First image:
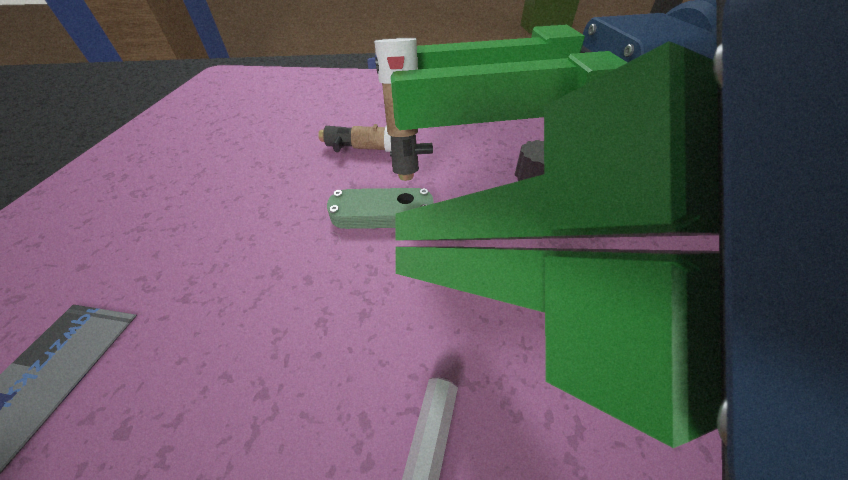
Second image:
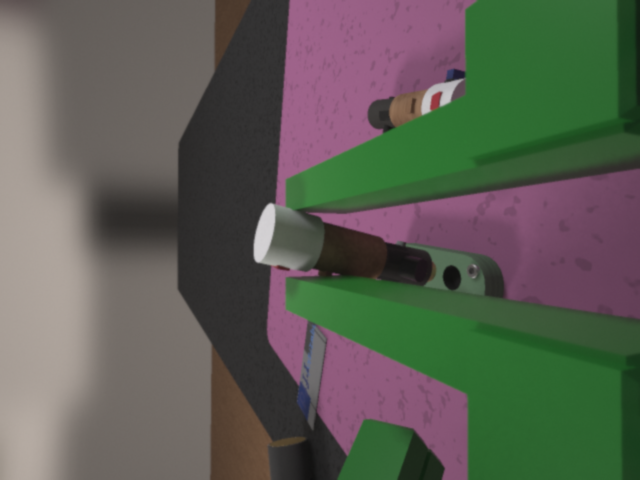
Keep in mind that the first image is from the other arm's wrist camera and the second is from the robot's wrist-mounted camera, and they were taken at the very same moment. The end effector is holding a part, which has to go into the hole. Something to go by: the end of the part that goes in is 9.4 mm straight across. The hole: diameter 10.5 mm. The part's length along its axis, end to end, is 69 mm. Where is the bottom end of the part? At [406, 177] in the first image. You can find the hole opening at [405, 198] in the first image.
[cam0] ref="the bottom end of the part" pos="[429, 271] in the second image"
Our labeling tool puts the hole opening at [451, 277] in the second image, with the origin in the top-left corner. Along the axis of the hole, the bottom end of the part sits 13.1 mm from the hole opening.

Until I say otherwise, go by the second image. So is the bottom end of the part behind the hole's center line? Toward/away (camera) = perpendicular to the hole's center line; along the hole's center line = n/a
No

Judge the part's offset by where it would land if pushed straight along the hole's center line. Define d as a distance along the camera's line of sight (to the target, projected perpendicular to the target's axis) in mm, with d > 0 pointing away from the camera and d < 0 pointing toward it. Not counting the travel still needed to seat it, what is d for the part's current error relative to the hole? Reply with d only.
-1.8

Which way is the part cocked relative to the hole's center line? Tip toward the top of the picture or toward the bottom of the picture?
Down

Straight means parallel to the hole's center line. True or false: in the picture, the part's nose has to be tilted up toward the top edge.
True

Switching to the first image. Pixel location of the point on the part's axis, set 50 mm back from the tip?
[399, 85]

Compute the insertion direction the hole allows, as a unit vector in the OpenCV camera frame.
[0.00, 0.68, 0.74]

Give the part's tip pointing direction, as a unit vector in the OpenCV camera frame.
[0.04, 0.81, 0.58]

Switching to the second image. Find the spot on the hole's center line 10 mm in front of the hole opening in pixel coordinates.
[432, 278]

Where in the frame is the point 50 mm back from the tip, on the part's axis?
[317, 245]

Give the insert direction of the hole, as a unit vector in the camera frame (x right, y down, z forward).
[0.90, 0.00, 0.43]

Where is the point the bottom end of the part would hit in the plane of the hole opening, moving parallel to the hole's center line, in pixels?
[454, 270]

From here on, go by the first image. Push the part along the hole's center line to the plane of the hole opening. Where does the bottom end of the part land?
[407, 195]
